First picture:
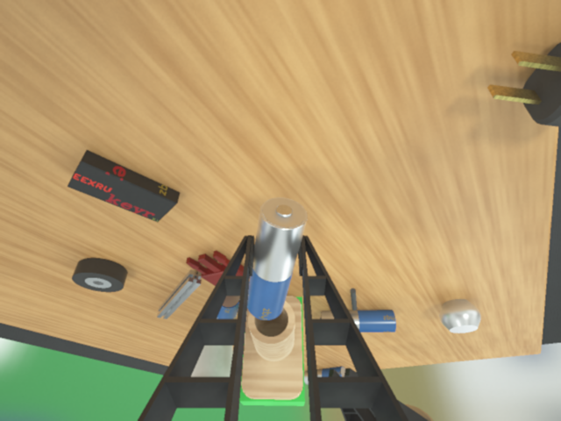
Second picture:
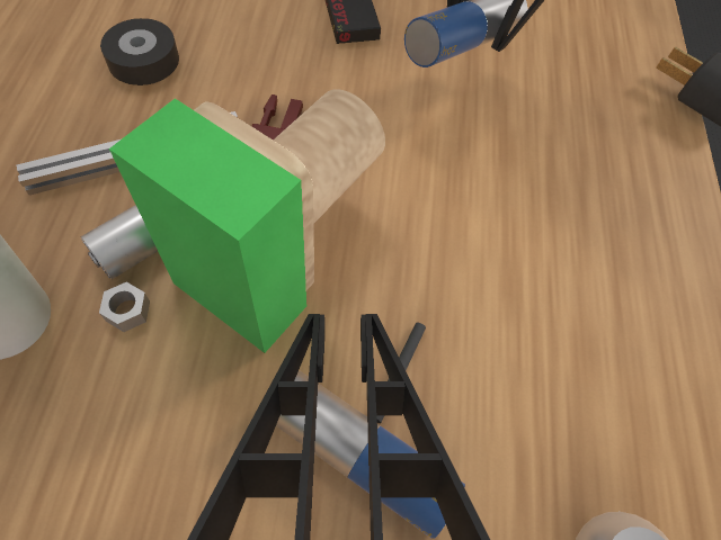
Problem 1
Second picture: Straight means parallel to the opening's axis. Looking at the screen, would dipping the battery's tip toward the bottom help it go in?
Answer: Yes
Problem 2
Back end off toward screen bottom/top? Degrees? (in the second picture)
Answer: Toward screen bottom, 15°
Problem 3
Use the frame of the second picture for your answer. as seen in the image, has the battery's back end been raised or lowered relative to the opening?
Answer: it's been lowered.
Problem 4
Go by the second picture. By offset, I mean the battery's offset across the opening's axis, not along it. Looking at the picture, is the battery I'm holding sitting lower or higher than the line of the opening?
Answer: higher
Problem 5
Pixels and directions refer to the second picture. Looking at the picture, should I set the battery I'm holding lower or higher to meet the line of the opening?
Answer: lower
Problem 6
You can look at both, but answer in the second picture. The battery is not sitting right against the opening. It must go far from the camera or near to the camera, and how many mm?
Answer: Far from the camera, by 7 mm.
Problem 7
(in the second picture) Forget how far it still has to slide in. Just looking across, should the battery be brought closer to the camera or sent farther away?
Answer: farther away
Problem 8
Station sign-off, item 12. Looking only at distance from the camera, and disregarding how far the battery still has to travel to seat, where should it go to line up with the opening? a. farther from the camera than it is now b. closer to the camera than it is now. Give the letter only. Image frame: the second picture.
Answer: a
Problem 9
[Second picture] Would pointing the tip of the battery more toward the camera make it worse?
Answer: Yes
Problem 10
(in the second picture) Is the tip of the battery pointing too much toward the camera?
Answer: Yes
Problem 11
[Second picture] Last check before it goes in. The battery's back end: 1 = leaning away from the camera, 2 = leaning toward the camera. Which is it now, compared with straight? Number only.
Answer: 1
